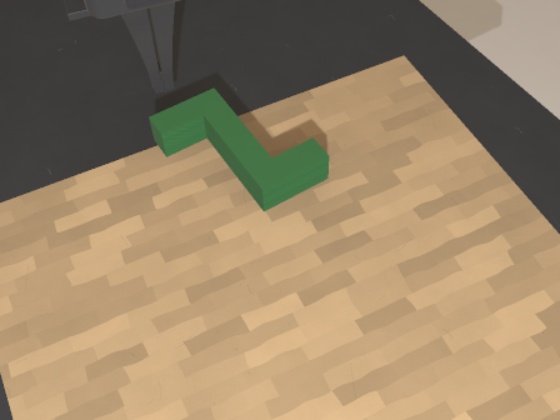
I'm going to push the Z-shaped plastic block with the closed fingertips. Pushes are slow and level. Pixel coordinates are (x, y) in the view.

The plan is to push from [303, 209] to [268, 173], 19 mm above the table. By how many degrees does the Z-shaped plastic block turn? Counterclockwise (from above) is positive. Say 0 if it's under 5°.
0
